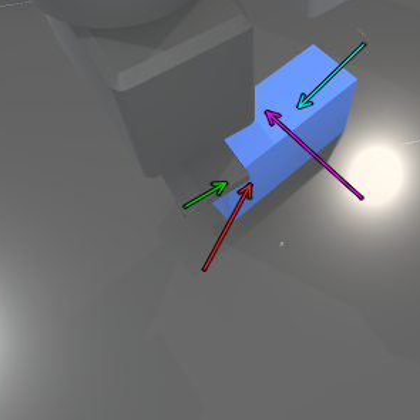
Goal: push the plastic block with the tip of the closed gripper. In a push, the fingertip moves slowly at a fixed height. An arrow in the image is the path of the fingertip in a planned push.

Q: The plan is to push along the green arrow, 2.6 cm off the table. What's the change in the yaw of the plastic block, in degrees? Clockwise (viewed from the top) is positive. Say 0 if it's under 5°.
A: 0
